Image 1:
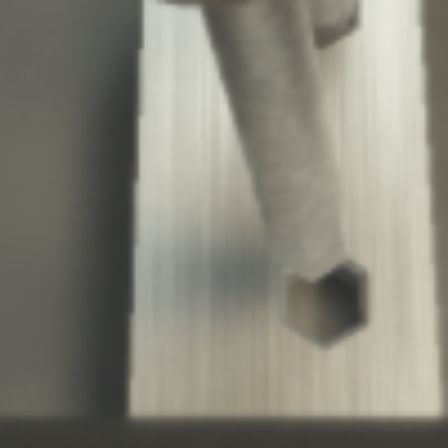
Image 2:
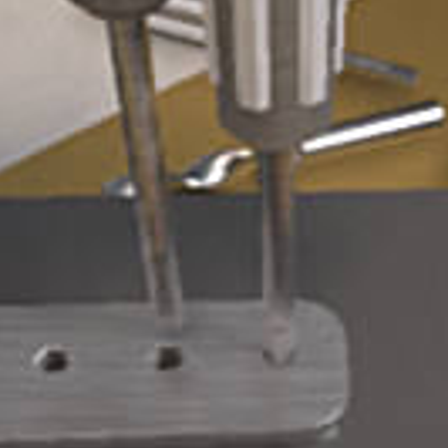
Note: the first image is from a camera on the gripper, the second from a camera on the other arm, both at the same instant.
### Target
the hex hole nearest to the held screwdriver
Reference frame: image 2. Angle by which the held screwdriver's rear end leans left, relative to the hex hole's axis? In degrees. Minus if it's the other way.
-1

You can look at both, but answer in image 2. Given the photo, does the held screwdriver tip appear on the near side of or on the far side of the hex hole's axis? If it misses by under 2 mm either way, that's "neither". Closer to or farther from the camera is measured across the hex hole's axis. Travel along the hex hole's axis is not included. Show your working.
Image 2: bottom at [169, 322], hex hole at [167, 356]
Image 1: bottom at [311, 240], hex hole at [324, 296]
Let g be the gap along the axis, d the offset away from image 2's camera, and s the offset to the right in image 2
s ≈ 1.5 mm
In image 2 it looks 6.1 mm out along the axis: 0.64 g + 0.77 d = 6.1
In image 1 it looks -1.5 mm across the axis (right is positive): -0.95 d - 0.32 s = -1.5
Solving: g = 8.2 mm, d = 1.1 mm
Final answer: neither

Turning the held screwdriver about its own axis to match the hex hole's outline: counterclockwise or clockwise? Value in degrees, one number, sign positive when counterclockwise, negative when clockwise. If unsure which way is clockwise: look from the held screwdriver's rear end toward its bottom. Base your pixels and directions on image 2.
-1

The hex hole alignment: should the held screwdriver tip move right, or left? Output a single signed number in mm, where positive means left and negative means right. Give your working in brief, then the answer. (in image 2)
Bottom at [169, 322], hex hole at [167, 356]
Gap along the axis ≈ 8.4 mm
Pushed straight in, it lands at [174, 351]
Its miss has a component of 8.0 px right
Scale that way ≈ 5.17 px/mm
Offset = 8.0 / 5.17 = 1.5 mm
Final answer: +1.5

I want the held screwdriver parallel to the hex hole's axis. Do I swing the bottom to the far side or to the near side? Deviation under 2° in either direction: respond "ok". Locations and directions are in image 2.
Far side

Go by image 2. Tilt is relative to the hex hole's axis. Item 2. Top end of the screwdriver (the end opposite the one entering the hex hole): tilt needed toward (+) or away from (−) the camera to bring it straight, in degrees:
7°
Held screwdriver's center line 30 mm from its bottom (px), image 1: [273, 85]
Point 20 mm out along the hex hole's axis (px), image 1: [337, 207]
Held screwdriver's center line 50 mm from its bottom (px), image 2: [134, 72]
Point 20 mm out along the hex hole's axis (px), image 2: [154, 285]
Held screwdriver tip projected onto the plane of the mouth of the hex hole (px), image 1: [306, 276]

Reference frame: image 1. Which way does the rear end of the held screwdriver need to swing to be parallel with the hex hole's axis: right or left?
Right
